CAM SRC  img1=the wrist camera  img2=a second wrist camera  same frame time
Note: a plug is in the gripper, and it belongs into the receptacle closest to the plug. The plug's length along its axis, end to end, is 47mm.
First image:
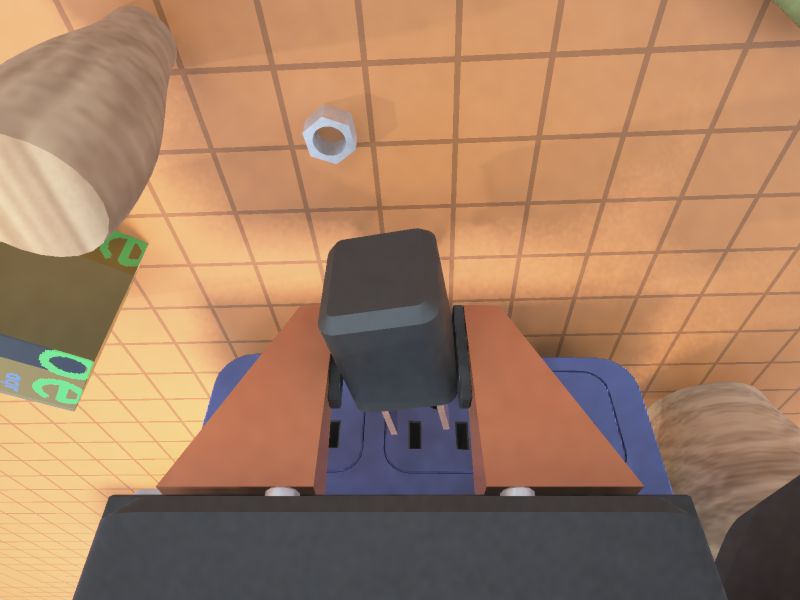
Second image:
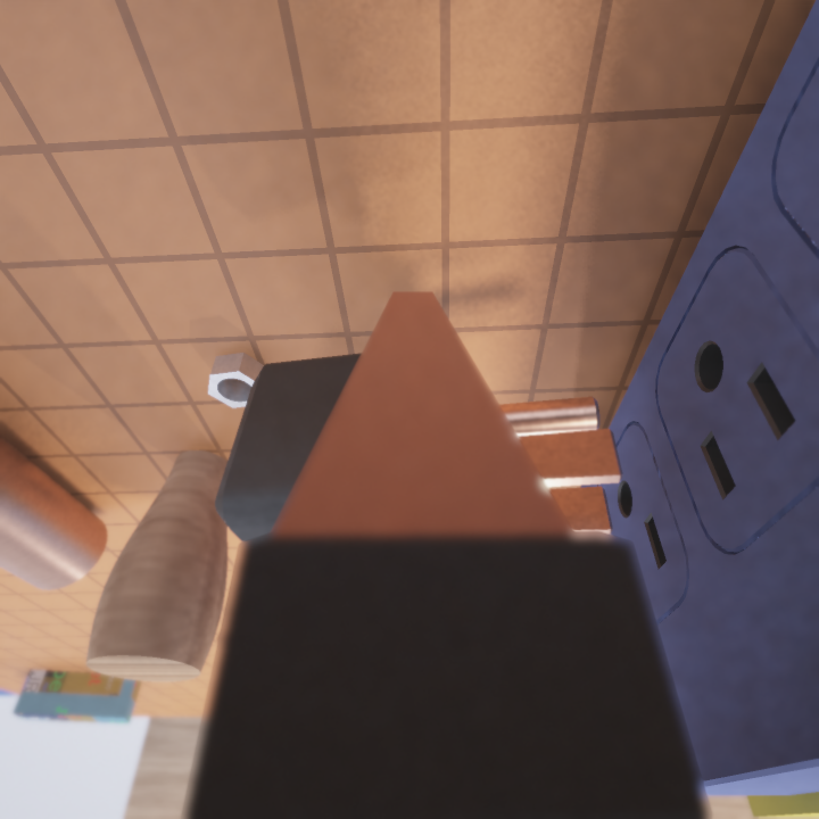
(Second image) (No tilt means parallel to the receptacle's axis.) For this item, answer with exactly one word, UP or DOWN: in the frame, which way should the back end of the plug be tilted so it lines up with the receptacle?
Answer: UP
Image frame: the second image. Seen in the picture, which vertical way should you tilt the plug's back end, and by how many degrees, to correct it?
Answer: Up, 5°
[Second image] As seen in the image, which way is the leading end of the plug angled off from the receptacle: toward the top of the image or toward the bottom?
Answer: top
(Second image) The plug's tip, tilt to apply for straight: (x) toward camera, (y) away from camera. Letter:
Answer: y
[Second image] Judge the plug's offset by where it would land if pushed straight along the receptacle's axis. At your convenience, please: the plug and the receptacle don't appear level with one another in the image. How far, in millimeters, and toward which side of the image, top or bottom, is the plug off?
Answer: Toward the bottom, 6.0 mm
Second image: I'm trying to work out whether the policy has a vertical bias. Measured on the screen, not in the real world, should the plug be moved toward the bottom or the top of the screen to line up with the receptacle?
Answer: Top
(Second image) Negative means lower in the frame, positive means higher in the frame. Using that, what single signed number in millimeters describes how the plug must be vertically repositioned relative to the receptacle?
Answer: +6.0 mm
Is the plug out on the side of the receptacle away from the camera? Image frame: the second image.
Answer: Yes
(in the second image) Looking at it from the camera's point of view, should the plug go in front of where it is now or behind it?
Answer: front
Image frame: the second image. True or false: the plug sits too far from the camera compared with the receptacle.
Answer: True
